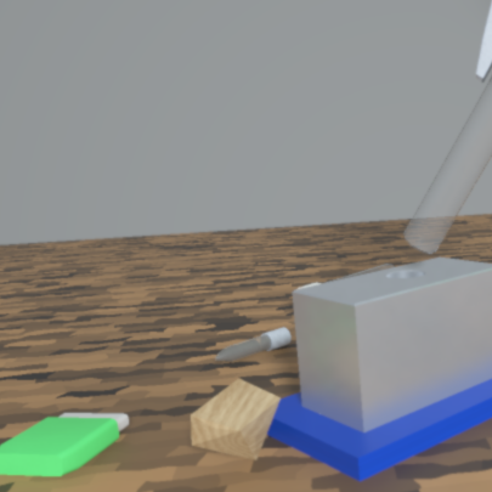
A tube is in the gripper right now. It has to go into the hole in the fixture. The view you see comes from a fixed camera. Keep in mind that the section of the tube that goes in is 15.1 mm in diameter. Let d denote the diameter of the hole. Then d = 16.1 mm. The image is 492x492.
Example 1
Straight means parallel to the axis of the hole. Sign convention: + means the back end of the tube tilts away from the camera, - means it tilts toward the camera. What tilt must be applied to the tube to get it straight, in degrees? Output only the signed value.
+17
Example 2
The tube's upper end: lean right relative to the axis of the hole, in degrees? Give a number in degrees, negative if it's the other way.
30
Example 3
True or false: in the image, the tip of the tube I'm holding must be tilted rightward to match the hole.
True
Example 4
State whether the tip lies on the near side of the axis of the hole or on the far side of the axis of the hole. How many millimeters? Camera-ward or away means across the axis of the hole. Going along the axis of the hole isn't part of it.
Unclear from this view: somewhere between 9.0 mm to the near side and 2.0 mm to the far side. I'd look again from closer, or from another side.
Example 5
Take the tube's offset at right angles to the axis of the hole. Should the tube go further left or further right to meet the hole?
left
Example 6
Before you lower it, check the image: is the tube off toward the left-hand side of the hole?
No
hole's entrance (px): (405, 274)
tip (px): (419, 243)
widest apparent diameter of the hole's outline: 39 px
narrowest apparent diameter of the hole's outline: 8 px
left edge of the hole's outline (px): (386, 275)
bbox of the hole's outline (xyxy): [386, 270, 424, 278]
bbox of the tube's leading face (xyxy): [404, 234, 433, 253]
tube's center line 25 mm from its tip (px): (448, 192)
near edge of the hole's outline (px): (405, 278)
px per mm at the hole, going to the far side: 0.5
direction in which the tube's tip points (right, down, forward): [-0.46, 0.79, 0.39]
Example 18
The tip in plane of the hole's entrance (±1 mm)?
no
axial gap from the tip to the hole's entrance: 12.5 mm
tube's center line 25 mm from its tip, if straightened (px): (415, 182)
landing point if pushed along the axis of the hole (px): (420, 273)
